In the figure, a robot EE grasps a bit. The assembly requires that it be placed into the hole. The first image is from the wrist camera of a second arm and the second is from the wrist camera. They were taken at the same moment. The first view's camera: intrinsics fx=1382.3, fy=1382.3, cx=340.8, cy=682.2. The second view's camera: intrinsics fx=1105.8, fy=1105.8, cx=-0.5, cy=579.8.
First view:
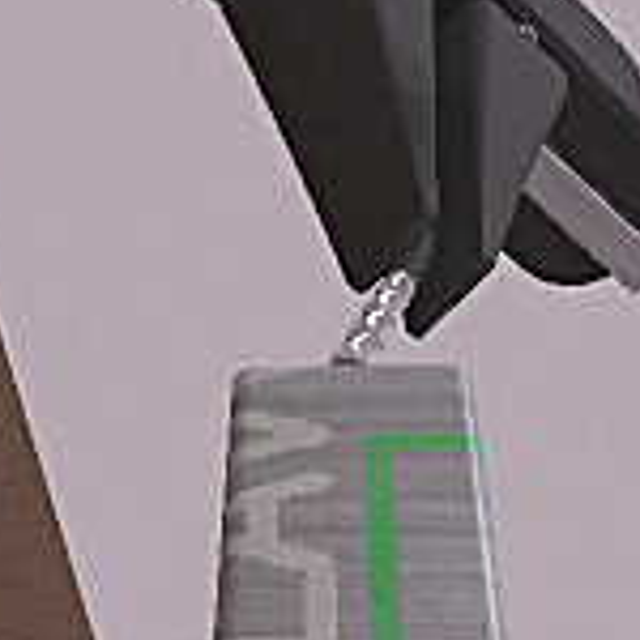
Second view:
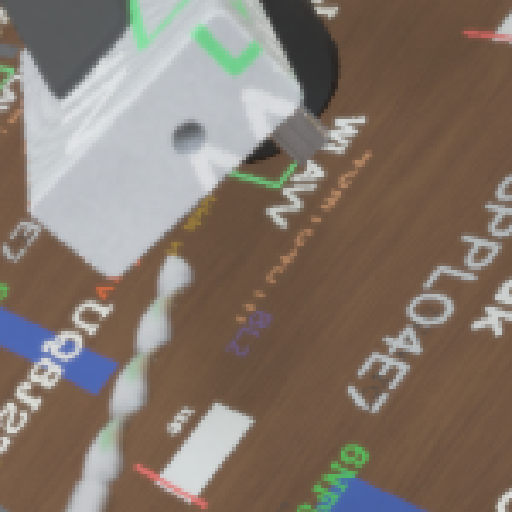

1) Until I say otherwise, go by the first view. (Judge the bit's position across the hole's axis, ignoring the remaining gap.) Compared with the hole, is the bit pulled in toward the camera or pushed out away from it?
Pushed out

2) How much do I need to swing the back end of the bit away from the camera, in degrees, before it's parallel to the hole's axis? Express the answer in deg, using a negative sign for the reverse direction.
-19

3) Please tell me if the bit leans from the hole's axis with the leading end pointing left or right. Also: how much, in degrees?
left, 9°

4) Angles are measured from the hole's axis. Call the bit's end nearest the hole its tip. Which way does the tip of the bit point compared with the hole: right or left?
Left

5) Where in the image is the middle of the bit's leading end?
[350, 367]

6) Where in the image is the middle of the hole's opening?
[341, 509]

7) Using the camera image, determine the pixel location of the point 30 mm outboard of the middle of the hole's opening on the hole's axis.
[337, 305]

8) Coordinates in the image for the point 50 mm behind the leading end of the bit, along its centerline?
[412, 264]

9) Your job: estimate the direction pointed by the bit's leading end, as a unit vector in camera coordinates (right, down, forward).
[-0.16, 0.46, -0.87]

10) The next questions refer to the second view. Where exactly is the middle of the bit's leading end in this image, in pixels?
[181, 268]

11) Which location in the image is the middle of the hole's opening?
[189, 138]

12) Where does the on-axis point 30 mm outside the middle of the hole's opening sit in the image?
[223, 260]

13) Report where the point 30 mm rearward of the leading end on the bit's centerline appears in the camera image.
[110, 452]

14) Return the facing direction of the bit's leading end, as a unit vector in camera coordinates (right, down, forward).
[0.32, -0.76, 0.56]

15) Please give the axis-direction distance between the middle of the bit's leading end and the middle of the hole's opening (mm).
27 mm

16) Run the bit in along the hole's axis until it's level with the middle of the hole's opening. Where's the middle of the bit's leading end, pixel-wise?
[156, 159]

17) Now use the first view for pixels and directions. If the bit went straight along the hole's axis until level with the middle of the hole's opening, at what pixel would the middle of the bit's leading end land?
[356, 555]

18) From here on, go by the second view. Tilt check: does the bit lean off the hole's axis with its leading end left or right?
right
